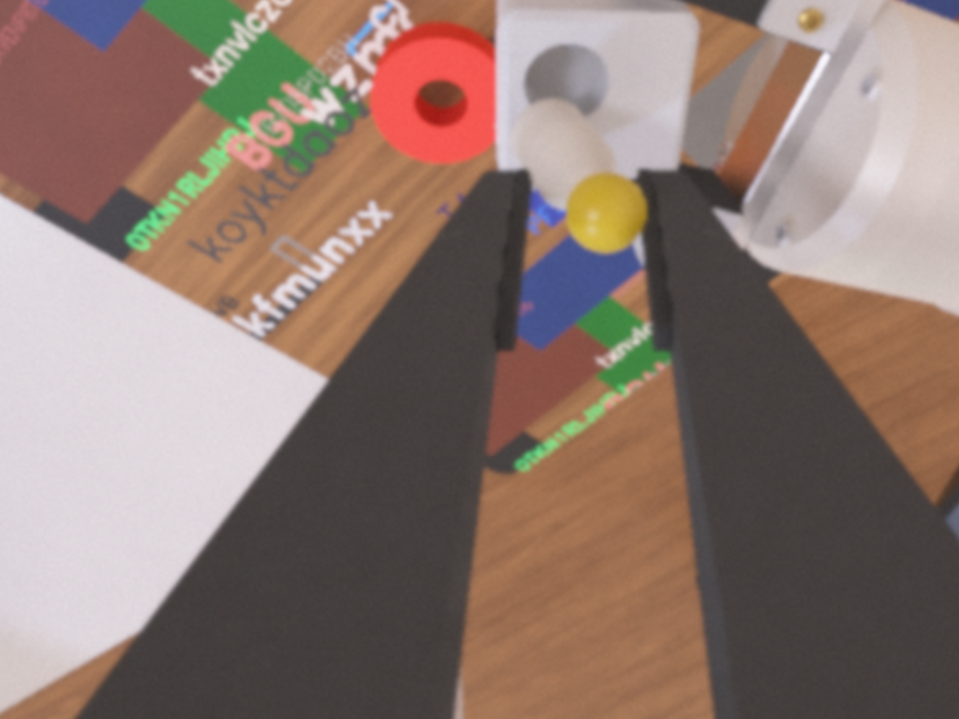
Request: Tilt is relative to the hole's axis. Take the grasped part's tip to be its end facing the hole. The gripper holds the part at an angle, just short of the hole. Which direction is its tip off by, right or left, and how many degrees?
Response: Left, 13.8 degrees

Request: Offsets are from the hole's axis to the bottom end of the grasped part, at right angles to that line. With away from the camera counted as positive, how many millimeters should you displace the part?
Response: -7.5 mm

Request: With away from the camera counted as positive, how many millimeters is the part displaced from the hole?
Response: 7.5 mm

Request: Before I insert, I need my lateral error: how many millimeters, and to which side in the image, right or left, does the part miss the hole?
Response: 5.3 mm, left

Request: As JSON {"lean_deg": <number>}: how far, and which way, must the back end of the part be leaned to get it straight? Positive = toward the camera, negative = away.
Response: {"lean_deg": 2.8}

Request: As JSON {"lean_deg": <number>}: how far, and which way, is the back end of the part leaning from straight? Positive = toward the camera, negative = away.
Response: {"lean_deg": -2.8}
